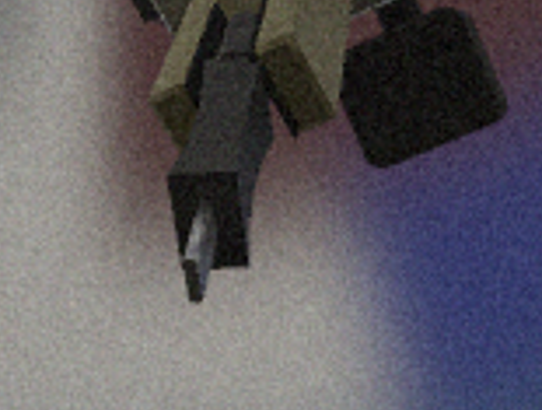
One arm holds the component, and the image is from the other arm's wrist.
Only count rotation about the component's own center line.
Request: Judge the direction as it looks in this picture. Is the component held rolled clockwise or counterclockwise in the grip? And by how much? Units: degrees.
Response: Clockwise, 22°
